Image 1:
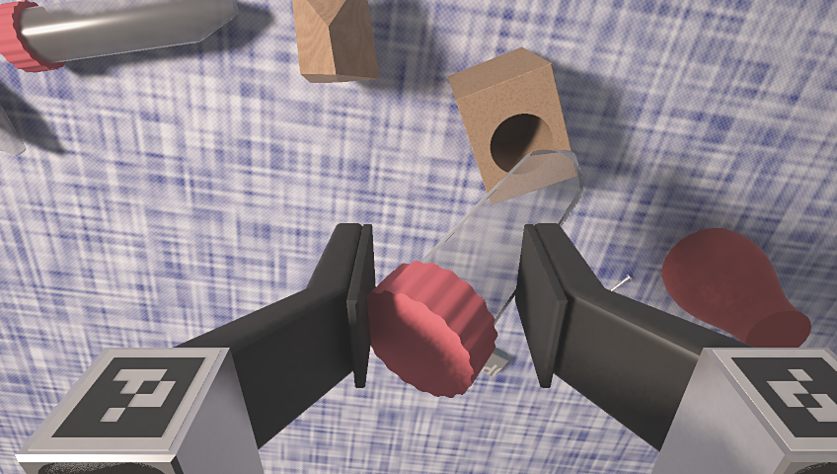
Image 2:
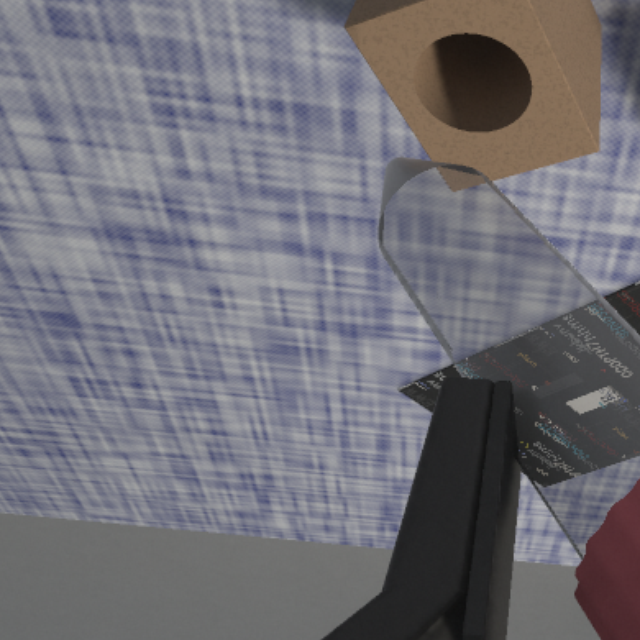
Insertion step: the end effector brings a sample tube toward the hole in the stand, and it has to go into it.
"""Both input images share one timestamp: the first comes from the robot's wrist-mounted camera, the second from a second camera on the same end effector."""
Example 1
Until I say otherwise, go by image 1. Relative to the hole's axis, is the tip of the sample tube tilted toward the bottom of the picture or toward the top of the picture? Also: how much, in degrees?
8 degrees up

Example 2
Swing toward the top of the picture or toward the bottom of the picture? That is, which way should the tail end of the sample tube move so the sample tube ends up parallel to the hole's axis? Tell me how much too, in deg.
8 degrees up

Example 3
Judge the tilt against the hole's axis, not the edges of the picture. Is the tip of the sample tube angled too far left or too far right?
Too far right

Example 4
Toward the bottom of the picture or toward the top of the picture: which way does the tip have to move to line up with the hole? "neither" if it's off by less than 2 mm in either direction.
down

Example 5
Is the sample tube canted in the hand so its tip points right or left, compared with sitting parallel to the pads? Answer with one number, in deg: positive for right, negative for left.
33
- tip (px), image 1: (568, 157)
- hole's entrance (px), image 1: (521, 144)
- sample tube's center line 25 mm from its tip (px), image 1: (540, 191)
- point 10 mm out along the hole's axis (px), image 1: (526, 153)
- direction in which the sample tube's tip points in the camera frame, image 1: [0.54, -0.51, 0.67]
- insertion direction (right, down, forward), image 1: [0.00, -0.47, 0.88]
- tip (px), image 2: (399, 170)
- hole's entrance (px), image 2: (473, 85)
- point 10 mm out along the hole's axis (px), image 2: (466, 115)
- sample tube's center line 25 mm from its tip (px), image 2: (455, 241)
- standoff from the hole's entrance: 23.2 mm
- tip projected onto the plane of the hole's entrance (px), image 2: (421, 95)
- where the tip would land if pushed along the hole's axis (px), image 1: (550, 137)

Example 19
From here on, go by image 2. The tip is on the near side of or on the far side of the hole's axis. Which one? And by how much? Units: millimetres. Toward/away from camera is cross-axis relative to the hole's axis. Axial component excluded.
5.9 mm to the far side
